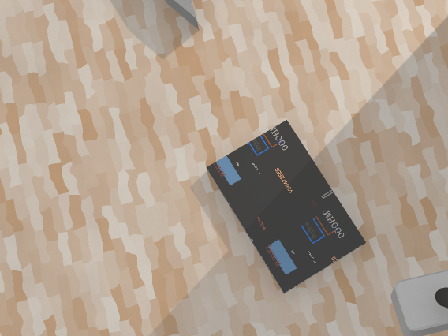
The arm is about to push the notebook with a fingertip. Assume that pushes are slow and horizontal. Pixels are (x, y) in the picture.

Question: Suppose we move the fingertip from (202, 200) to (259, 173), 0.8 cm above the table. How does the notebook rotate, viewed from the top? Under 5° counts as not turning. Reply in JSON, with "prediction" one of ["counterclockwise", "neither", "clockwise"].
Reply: {"prediction": "clockwise"}
